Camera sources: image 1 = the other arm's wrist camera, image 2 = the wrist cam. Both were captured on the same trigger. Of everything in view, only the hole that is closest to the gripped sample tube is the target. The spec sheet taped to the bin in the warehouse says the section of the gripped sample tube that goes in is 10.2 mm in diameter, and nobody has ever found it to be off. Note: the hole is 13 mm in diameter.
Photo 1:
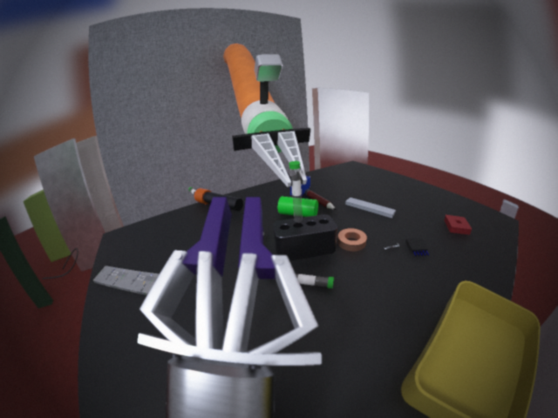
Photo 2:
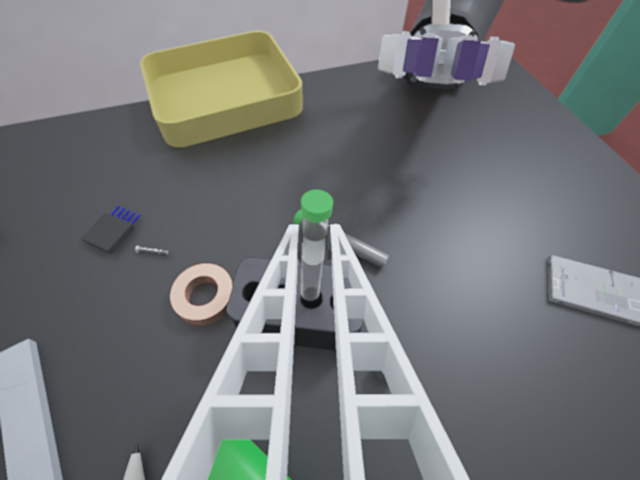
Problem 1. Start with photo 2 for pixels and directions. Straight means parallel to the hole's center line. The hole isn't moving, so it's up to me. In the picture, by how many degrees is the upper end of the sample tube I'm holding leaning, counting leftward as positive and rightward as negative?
-2.9°

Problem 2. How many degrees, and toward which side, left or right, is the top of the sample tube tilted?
2.9 degrees, right

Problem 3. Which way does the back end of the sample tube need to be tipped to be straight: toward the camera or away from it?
The back end needs to be tipped toward the camera.

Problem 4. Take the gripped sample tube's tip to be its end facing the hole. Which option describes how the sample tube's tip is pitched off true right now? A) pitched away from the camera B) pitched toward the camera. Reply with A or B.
B

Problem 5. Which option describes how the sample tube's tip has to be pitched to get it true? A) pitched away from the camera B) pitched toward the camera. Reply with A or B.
A
